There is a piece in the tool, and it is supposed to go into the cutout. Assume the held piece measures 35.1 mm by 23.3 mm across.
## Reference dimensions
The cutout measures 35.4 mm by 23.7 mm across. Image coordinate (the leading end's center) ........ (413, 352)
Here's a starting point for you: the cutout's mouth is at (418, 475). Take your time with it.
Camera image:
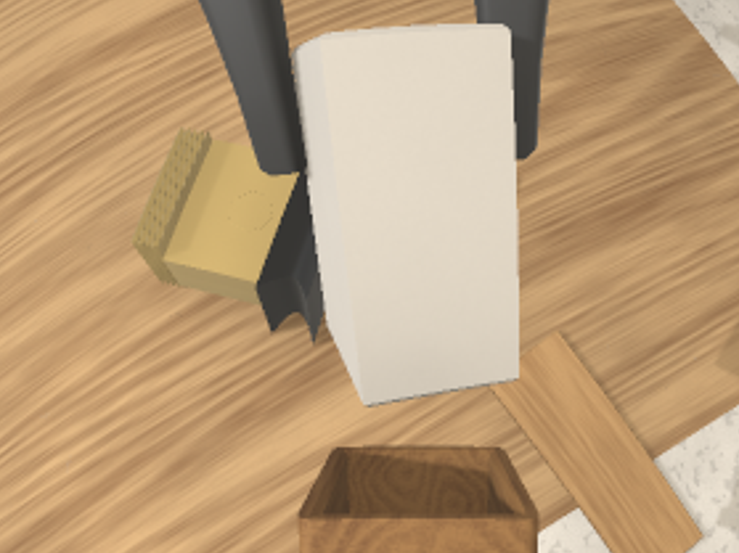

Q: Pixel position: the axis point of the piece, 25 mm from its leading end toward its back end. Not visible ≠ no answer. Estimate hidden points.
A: (400, 204)

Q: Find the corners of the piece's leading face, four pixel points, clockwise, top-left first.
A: (333, 330), (446, 311), (511, 381), (369, 407)

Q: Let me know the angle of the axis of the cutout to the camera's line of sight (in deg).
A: 76

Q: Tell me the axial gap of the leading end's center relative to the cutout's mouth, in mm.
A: 16.1

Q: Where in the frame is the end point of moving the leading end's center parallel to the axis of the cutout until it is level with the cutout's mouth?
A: (413, 446)

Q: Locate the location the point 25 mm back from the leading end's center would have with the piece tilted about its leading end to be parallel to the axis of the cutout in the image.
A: (413, 202)

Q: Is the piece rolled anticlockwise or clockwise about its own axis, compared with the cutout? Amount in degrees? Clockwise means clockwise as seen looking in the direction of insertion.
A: 14 degrees anticlockwise

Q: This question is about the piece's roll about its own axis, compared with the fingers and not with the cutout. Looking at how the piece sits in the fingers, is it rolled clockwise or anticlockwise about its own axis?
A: Anticlockwise

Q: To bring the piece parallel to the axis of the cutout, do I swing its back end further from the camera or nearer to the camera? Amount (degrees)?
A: 19 degrees further

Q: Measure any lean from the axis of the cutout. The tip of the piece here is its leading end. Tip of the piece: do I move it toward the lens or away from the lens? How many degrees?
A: Toward the lens, 19°

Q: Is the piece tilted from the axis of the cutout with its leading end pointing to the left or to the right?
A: Right

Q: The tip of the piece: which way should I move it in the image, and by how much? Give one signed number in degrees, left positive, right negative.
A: 4°

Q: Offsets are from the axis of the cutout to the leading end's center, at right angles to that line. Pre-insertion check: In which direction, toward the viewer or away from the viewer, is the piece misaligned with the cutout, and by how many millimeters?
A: Away from the viewer, 20.0 mm

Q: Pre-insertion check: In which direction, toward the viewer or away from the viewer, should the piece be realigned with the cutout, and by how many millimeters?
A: Toward the viewer, 20.0 mm

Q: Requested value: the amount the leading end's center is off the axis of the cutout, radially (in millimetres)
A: 20.1
